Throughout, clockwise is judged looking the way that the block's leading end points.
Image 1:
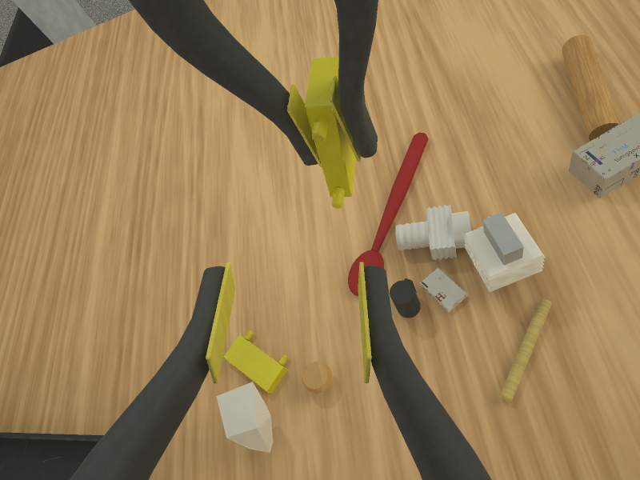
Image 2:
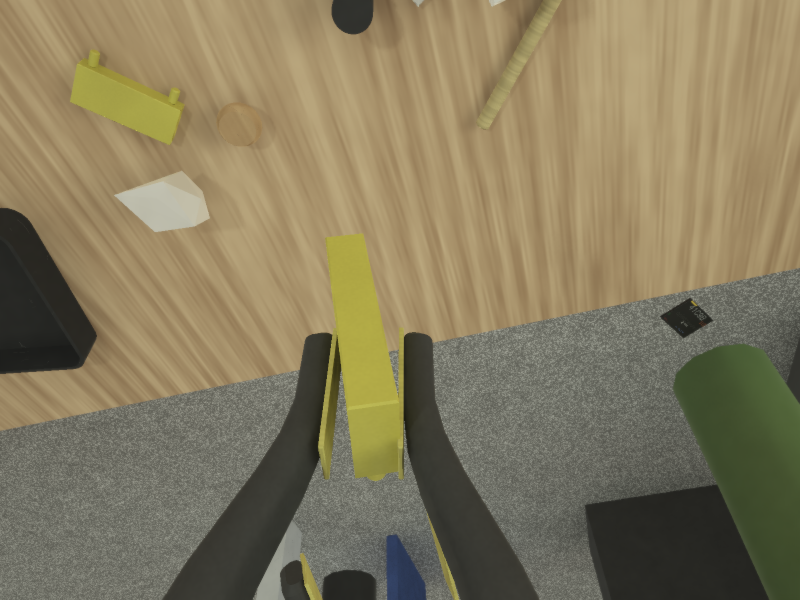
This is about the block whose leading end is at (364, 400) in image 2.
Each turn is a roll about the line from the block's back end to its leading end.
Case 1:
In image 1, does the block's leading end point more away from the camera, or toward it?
toward
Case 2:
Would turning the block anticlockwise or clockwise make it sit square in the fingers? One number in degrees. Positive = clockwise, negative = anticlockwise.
10
